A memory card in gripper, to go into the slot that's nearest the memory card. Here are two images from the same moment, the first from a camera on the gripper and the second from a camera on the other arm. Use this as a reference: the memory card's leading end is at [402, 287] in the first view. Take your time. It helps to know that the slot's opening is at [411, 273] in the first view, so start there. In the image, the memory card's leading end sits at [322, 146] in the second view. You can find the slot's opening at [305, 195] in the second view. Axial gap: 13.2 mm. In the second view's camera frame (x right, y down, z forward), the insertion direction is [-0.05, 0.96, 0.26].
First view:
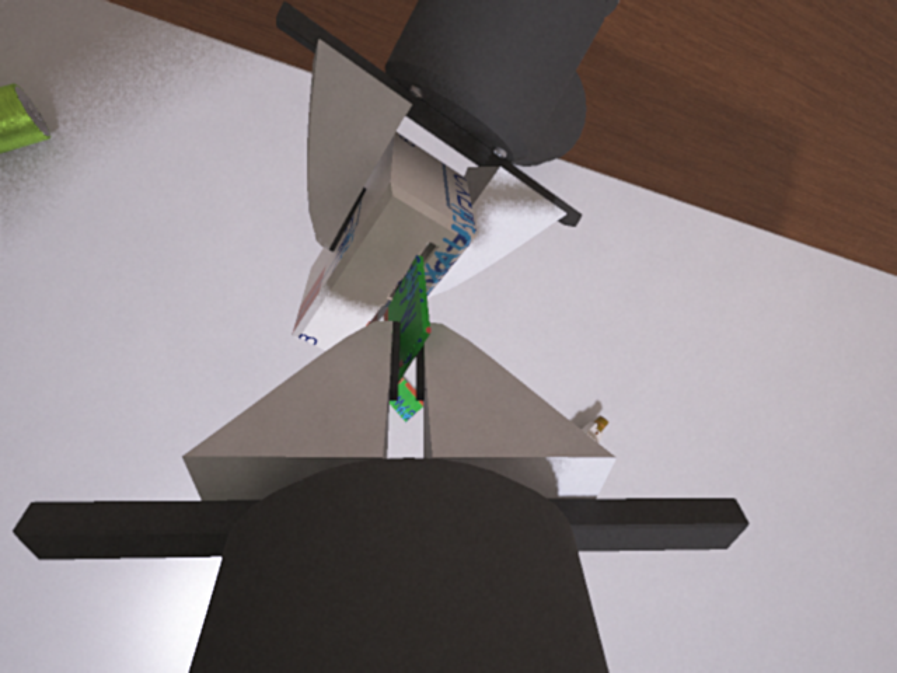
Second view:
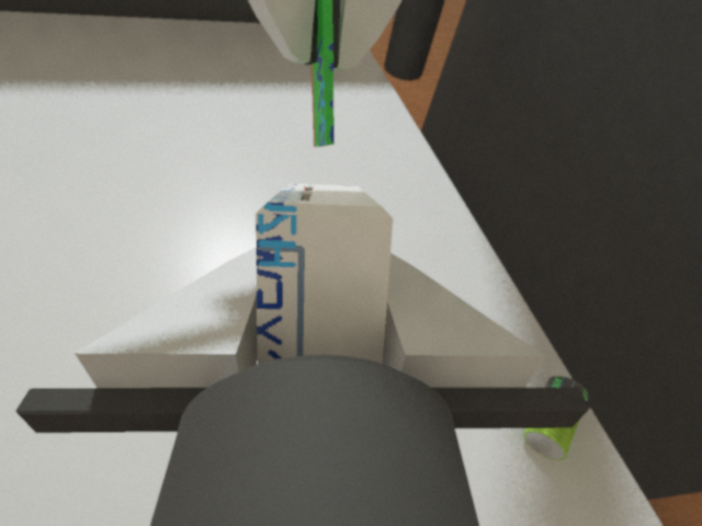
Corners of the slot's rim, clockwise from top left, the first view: [429, 243], [436, 247], [395, 300], [388, 297]
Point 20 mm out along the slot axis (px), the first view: [411, 311]
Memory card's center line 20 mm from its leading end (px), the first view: [404, 332]
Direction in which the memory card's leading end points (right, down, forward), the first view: [-0.10, -0.67, 0.73]
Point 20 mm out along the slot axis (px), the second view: [306, 118]
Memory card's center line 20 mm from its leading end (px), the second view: [320, 62]
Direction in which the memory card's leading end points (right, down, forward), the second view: [0.01, 0.96, 0.26]
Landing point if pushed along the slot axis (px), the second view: [321, 196]
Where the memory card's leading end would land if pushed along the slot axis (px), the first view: [403, 262]

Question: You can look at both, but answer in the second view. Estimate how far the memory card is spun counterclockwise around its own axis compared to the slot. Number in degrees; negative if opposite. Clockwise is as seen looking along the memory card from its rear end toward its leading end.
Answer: +8

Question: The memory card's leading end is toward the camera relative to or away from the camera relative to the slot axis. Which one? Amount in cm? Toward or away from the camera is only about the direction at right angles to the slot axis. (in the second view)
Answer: 0.18 cm toward

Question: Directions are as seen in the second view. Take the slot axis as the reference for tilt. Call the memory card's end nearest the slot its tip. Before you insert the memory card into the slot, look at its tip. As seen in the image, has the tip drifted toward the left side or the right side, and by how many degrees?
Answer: The right side, 3 degrees

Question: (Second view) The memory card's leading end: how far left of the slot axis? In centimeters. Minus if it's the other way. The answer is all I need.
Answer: -0.43

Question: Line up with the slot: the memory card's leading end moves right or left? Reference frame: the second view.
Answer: Left

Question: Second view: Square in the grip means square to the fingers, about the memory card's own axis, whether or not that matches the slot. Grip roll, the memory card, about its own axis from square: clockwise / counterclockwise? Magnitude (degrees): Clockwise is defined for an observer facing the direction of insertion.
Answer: 23° clockwise
